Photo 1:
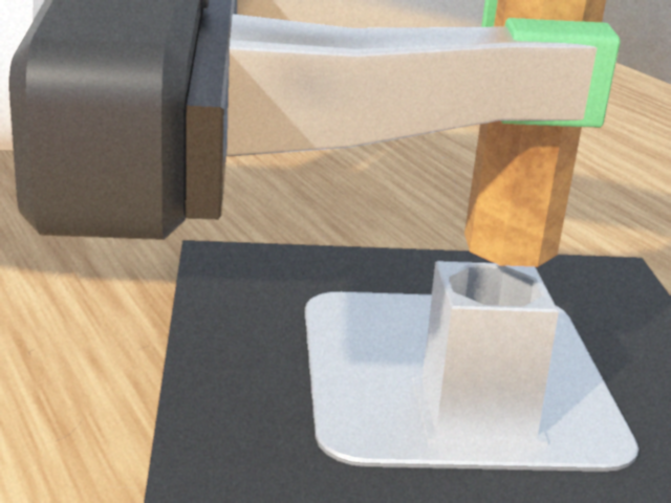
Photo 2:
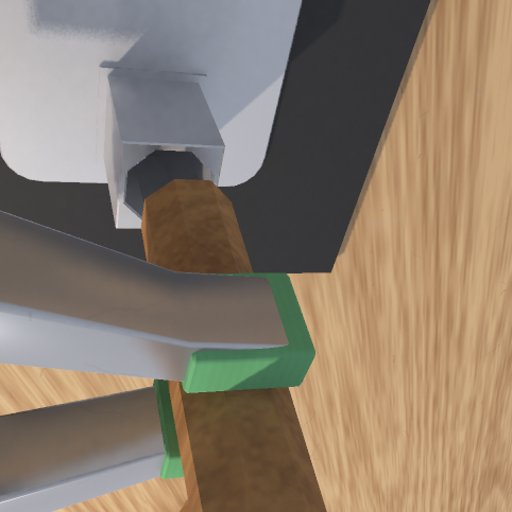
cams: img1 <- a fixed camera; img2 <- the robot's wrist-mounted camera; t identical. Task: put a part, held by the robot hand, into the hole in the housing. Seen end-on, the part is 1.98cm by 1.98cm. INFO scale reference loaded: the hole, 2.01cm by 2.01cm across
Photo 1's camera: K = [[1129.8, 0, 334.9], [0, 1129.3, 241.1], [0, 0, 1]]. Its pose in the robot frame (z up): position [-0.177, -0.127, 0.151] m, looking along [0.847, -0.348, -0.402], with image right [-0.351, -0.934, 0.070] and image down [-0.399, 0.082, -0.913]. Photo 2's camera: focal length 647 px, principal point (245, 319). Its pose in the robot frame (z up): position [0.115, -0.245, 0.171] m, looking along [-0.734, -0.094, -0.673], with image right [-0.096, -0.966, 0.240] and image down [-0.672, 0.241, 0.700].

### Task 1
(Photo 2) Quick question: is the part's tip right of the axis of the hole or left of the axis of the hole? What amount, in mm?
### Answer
right, 2 mm
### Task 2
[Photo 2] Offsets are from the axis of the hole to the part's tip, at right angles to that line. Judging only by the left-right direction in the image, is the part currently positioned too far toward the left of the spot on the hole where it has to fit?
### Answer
No
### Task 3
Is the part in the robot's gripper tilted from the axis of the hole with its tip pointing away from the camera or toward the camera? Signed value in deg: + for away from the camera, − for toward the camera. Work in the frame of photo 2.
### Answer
-5
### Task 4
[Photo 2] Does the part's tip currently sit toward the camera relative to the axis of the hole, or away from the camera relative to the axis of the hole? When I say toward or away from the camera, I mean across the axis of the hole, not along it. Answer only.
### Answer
away
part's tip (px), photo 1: (510, 243)
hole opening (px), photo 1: (494, 284)
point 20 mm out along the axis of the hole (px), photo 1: (506, 203)
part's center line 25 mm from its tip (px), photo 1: (527, 142)
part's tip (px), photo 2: (186, 214)
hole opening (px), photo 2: (169, 189)
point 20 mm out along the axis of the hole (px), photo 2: (183, 241)
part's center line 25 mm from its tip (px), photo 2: (205, 295)
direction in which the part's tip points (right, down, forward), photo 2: [-0.21, -0.77, 0.61]
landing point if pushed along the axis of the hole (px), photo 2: (178, 189)
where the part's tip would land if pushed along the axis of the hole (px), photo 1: (504, 284)
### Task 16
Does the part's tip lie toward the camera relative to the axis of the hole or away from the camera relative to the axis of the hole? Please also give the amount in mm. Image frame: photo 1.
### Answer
away, 1 mm
